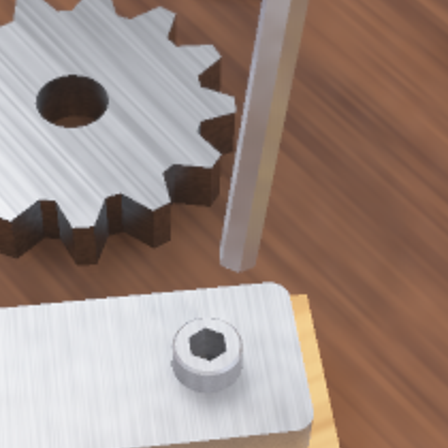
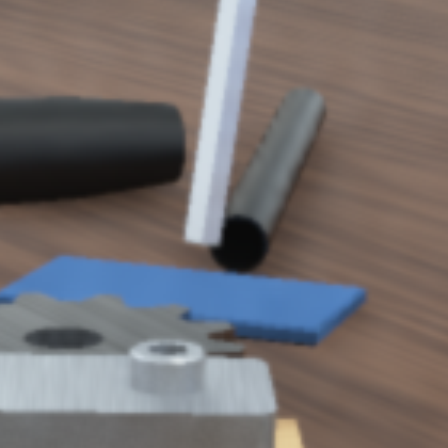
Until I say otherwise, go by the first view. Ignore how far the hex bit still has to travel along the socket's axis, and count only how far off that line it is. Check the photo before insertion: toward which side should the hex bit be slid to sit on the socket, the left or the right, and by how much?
The left, 3 mm
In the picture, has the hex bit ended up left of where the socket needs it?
No
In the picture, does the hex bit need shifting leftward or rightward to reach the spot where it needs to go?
It needs shifting leftward.
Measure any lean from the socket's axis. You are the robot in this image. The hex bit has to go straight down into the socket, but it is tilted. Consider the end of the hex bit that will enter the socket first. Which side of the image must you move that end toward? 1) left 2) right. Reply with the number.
2
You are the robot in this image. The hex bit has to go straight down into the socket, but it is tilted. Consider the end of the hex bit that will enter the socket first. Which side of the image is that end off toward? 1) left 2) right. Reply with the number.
1
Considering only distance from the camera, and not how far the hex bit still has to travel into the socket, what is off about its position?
It is too far from the camera
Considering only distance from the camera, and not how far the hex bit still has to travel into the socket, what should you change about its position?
Move it closer to the camera
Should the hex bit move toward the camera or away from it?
toward
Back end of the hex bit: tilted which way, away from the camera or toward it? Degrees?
Away from the camera, 10°
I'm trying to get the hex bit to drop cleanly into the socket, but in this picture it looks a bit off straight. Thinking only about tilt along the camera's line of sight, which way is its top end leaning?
Away from the camera
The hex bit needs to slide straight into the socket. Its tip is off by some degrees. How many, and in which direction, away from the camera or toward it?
10 degrees, toward the camera.
